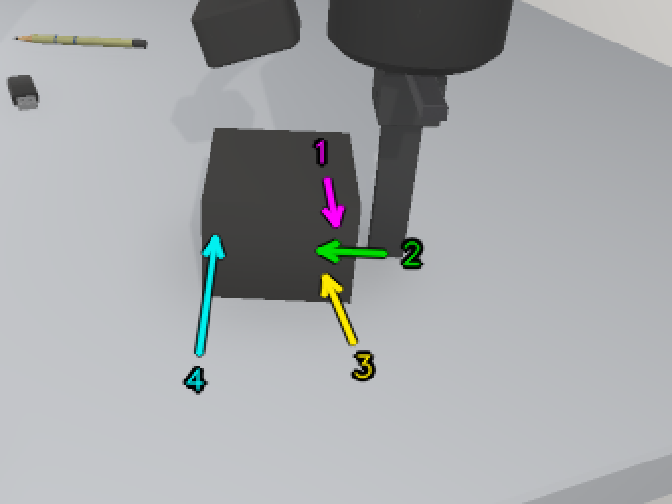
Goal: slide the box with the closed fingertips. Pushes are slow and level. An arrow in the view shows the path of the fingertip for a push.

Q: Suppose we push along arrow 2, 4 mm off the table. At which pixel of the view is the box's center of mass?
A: [279, 211]

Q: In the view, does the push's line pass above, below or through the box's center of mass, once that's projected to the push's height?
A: Through it

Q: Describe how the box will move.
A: It slides along with almost no turn.
